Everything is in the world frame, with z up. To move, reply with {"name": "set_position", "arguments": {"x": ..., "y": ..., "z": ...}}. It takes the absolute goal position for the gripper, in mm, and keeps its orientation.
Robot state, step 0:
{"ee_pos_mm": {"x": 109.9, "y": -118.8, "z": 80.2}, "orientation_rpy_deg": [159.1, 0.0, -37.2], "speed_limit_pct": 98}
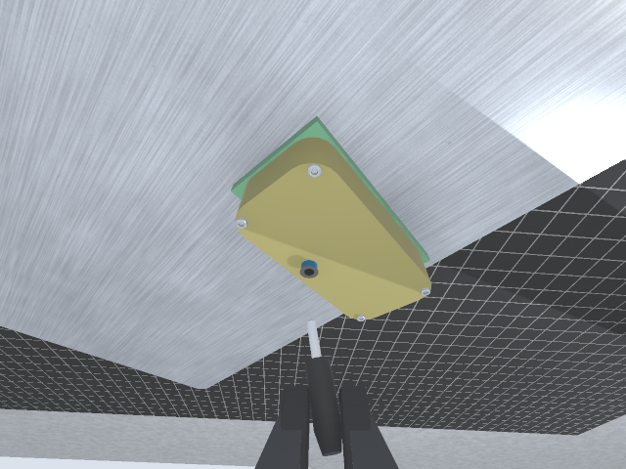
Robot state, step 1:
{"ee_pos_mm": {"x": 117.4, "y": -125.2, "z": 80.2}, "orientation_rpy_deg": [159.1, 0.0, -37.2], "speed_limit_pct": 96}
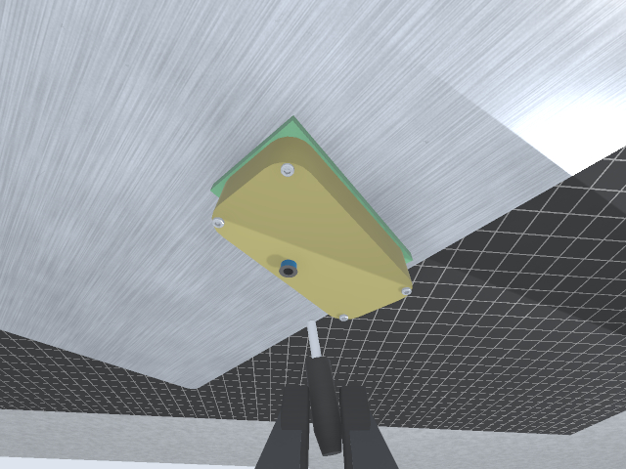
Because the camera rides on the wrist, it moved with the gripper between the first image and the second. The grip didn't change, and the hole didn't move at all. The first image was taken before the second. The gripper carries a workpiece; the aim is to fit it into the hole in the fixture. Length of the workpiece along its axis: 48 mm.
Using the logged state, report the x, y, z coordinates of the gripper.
{"x": 117.4, "y": -125.2, "z": 80.2}

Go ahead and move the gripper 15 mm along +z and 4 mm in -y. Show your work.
Now at {"x": 117.4, "y": -125.2, "z": 80.2}
Move by {"x": 0.0, "y": -4.0, "z": 15.0}
x: 117.4 + 0.0 = 117.4
y: -125.2 - 4.0 = -129.2
z: 80.2 + 15.0 = 95.2
So: {"name": "set_position", "arguments": {"x": 117.4, "y": -129.2, "z": 95.2}}

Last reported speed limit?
96%
